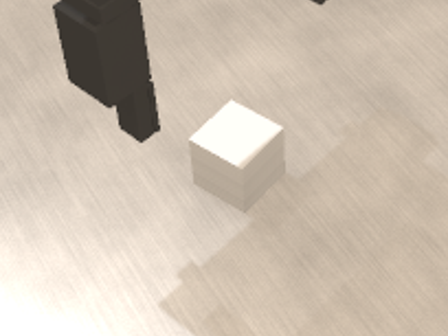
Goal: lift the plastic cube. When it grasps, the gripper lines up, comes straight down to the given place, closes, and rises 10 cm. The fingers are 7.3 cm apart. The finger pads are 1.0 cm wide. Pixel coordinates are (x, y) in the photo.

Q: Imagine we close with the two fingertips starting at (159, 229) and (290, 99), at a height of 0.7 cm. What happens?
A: It's held firmly, and lifts cleanly.
